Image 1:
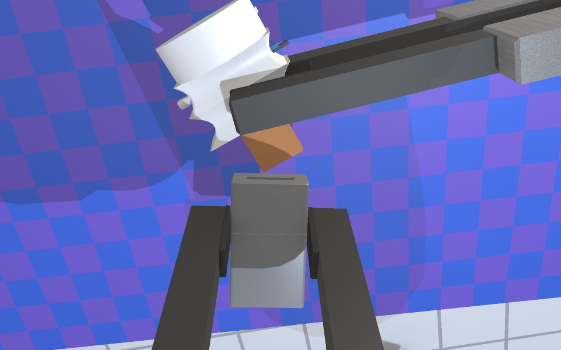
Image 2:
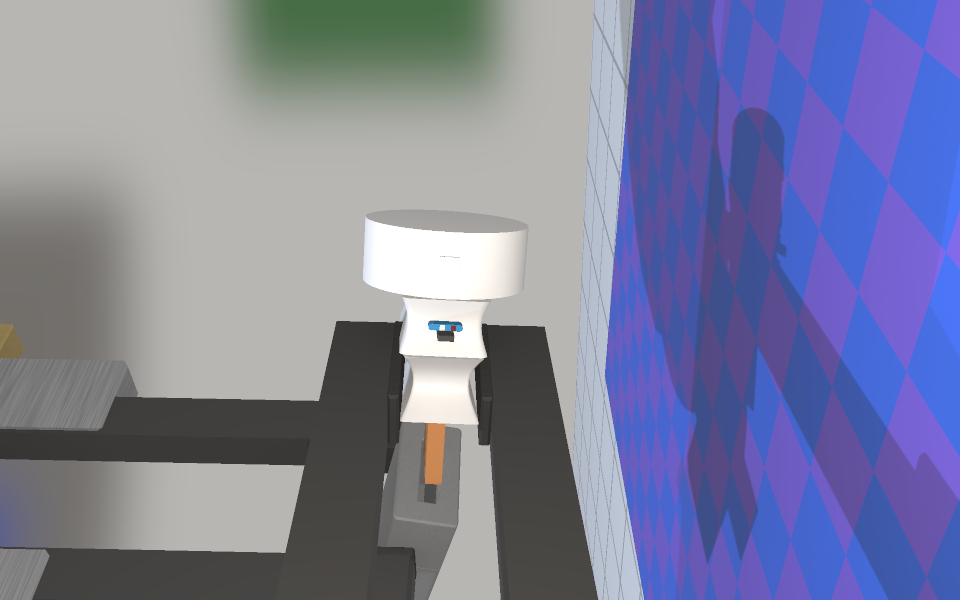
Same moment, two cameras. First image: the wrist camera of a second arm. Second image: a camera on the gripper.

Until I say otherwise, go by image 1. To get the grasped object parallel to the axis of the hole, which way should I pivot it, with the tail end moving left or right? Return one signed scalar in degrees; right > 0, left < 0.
+31
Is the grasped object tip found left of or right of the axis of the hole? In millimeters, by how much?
Right, 4.3 mm
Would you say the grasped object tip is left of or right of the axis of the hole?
Right
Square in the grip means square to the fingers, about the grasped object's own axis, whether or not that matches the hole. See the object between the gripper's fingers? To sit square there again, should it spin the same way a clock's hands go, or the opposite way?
It should spin the same way as a clock's hands, by 2°.
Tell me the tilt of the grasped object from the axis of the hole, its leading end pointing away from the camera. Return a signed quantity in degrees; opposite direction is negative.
+10
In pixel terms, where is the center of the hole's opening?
[270, 178]
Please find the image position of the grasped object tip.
[283, 159]
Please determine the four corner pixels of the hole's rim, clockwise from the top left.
[246, 176], [292, 177], [293, 179], [246, 178]
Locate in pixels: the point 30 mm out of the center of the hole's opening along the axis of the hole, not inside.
[272, 88]
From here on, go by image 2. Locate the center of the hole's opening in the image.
[429, 470]
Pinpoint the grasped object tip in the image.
[432, 469]
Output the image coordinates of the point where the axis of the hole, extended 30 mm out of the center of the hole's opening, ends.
[459, 379]
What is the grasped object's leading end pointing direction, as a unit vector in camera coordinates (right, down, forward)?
[-0.07, 0.98, 0.21]
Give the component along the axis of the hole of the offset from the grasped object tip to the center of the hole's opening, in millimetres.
6.5 mm
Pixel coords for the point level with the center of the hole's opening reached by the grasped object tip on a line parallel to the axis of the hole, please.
[426, 487]
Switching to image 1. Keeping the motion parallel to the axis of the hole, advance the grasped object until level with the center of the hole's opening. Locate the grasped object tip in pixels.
[282, 178]
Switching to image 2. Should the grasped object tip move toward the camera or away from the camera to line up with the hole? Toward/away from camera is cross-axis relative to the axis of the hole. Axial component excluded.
Away
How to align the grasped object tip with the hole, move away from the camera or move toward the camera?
Away
